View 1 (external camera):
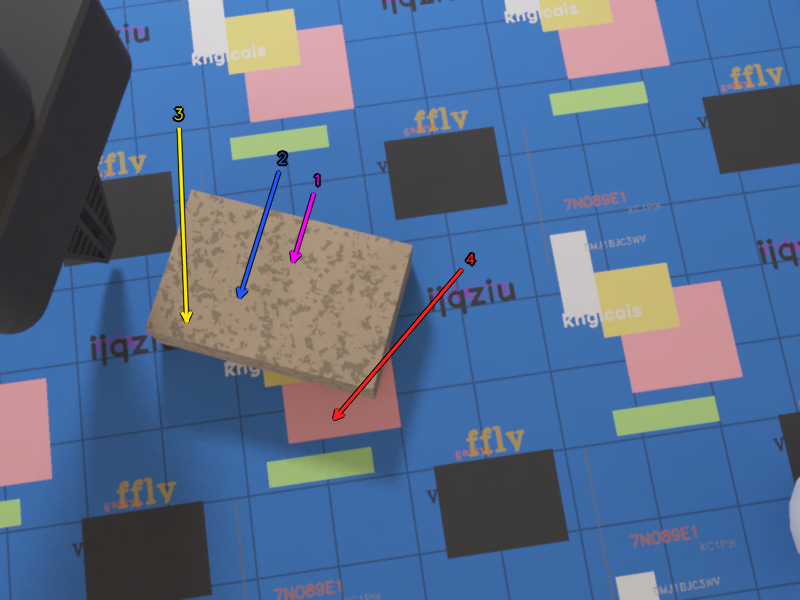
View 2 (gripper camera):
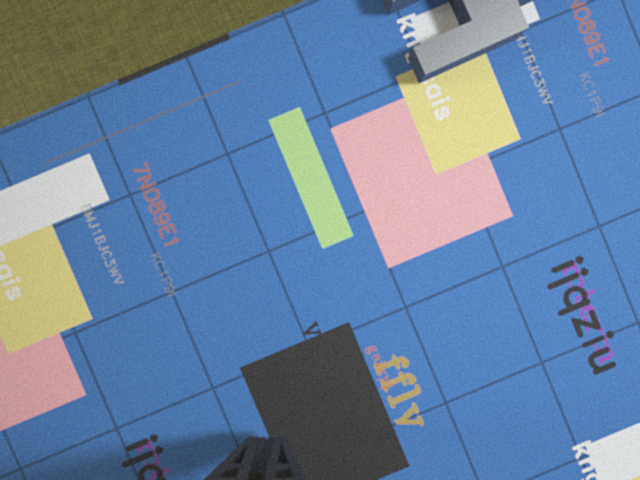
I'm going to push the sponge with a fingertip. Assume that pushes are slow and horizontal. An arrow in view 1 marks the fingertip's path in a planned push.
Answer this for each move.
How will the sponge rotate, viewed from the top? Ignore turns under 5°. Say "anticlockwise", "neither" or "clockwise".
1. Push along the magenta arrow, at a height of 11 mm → neither
